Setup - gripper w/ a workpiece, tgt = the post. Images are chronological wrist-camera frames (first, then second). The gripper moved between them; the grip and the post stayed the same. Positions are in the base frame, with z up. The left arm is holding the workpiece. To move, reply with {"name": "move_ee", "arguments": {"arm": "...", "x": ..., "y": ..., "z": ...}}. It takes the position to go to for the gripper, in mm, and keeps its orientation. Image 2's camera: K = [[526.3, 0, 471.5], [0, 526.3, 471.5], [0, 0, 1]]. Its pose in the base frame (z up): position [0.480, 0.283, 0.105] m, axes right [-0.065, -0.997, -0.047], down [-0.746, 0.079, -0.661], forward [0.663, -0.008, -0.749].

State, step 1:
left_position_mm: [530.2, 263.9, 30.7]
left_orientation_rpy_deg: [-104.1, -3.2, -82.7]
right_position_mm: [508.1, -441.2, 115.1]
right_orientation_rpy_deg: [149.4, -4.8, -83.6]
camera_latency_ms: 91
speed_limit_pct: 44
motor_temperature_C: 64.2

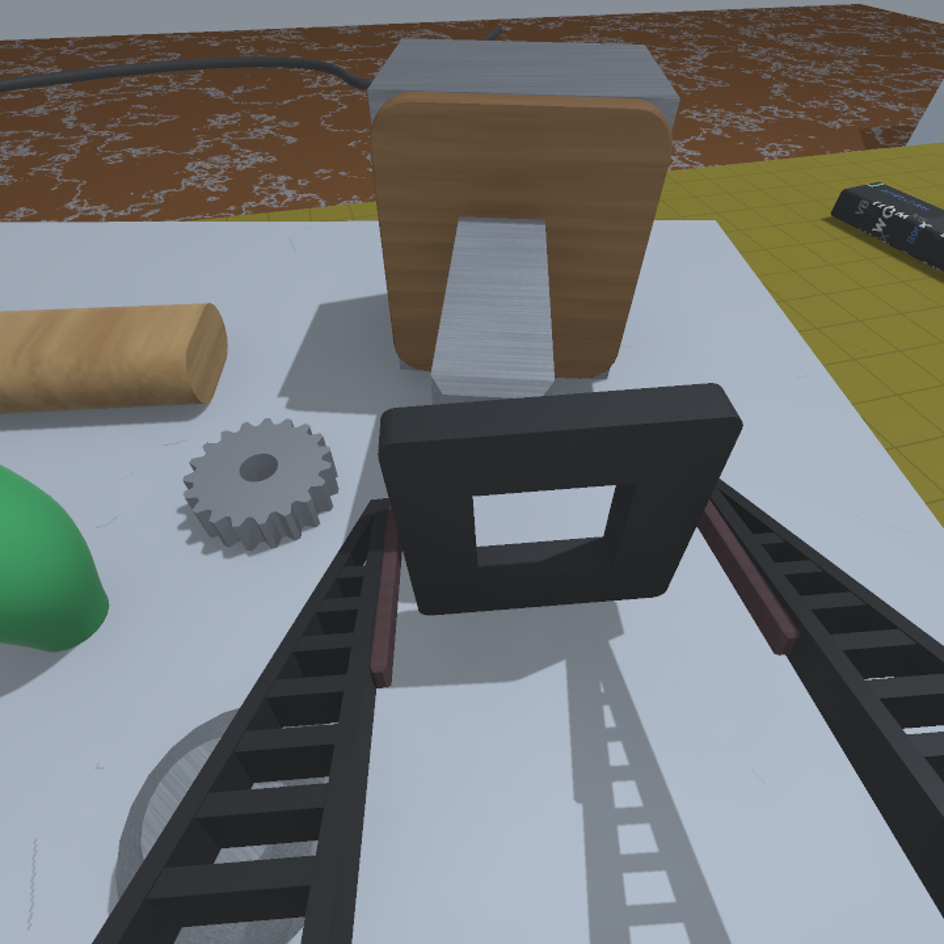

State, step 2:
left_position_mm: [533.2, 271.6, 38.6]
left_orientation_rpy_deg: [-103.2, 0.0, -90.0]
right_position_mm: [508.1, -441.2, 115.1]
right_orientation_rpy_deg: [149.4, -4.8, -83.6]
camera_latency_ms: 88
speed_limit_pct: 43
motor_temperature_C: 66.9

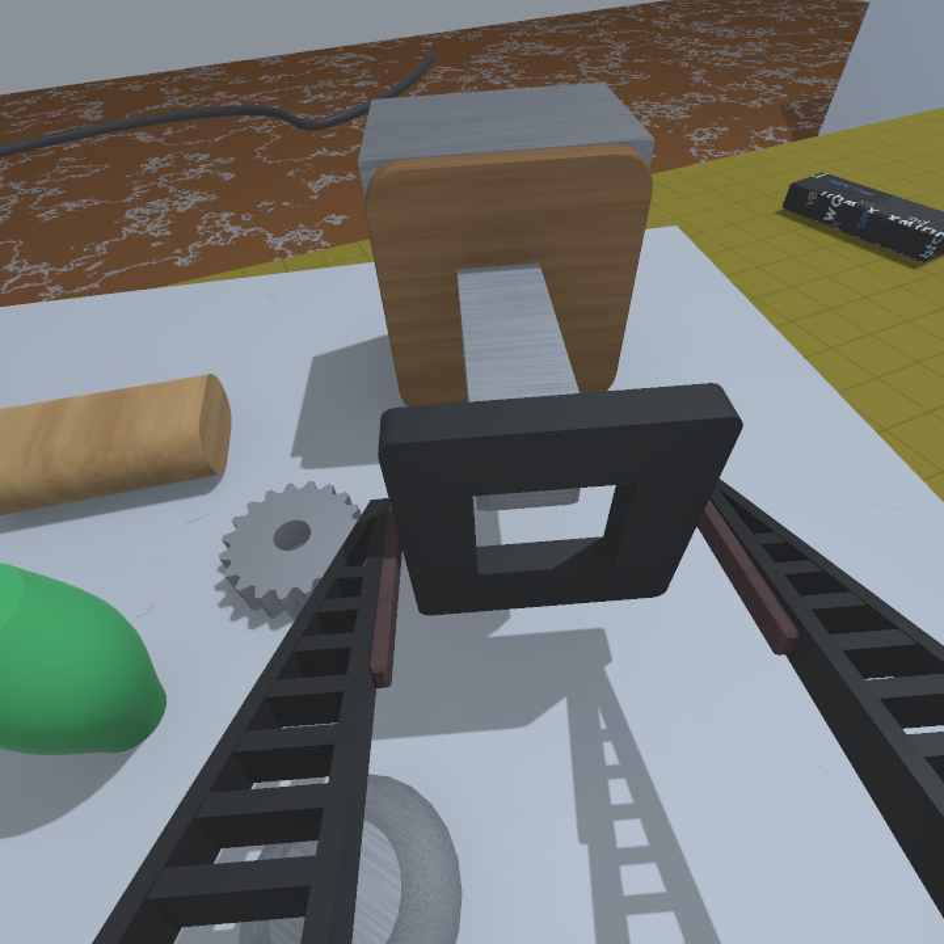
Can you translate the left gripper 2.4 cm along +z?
{"name": "move_ee", "arguments": {"arm": "left", "x": 533.2, "y": 271.6, "z": 62.6}}

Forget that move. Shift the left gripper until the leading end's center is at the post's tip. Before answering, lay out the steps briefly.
Now at [533.2, 271.6, 38.6]
Move by [4.9, 1.2, -0.5]
x: 533.2 + 4.9 = 538.1
y: 271.6 + 1.2 = 272.8
z: 38.6 - 0.5 = 38.1
Answer: {"name": "move_ee", "arguments": {"arm": "left", "x": 538.1, "y": 272.8, "z": 38.1}}
